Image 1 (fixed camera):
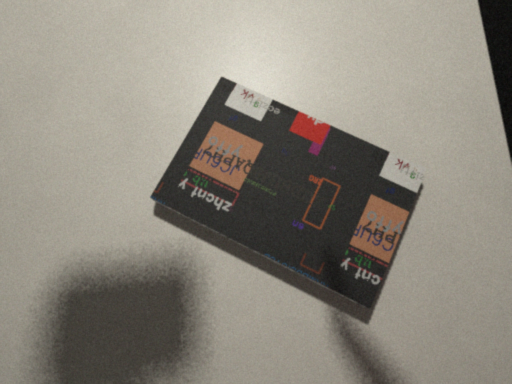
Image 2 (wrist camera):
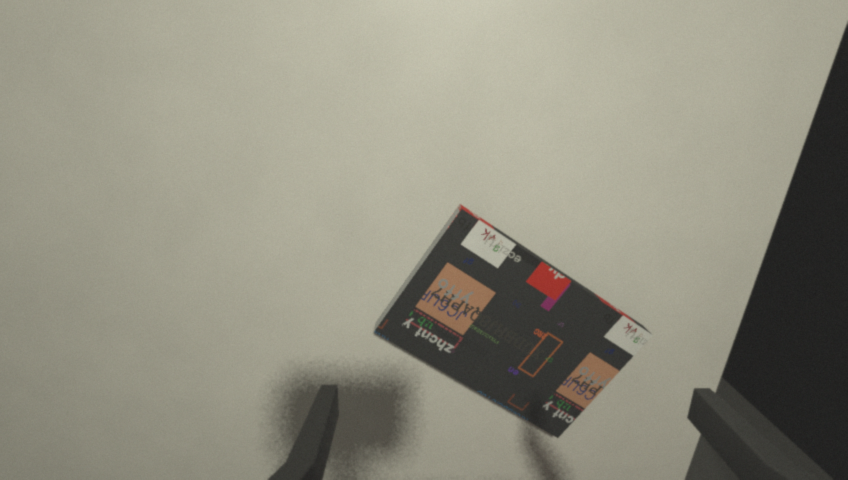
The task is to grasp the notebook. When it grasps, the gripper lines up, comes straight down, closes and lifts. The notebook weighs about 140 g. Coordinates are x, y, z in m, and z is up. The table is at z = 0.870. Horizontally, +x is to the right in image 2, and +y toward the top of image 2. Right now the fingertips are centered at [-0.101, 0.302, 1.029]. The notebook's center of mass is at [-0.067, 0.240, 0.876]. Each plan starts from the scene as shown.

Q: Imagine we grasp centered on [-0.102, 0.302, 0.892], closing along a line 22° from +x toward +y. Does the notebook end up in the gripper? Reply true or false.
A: false

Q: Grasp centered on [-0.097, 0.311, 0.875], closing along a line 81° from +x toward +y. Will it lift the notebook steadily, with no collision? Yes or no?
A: No

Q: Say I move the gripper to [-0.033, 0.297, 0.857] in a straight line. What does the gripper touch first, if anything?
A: The notebook

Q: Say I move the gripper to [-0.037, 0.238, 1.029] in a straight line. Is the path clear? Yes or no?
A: Yes

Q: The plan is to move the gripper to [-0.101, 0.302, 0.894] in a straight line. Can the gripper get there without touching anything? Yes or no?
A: Yes
